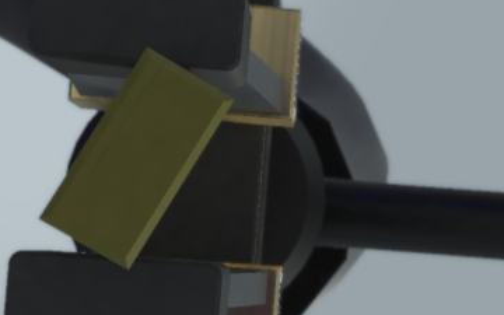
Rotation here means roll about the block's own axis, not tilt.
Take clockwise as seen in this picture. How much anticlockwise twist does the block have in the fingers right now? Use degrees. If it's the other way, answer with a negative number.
-26.3
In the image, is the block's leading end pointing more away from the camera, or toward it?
Toward
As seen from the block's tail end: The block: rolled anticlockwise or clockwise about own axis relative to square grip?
Anticlockwise
